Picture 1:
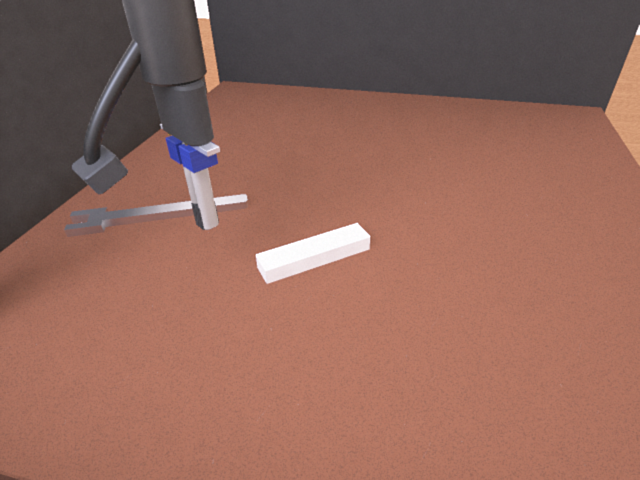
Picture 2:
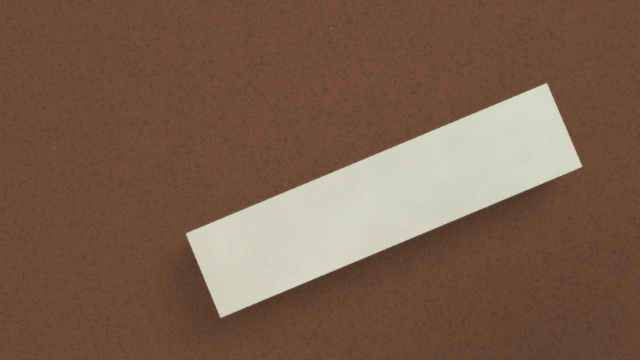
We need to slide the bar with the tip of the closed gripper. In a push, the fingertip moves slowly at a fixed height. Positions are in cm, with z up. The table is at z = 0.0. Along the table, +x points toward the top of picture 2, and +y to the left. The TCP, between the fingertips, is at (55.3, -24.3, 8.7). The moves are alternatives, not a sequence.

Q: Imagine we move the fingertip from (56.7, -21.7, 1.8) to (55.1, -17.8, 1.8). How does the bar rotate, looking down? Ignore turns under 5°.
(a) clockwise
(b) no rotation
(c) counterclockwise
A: b

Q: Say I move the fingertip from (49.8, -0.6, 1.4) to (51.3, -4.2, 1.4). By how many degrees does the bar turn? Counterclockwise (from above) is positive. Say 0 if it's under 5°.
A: 0

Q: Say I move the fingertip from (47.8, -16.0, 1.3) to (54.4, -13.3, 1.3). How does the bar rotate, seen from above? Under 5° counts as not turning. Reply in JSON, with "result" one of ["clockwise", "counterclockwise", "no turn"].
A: {"result": "counterclockwise"}
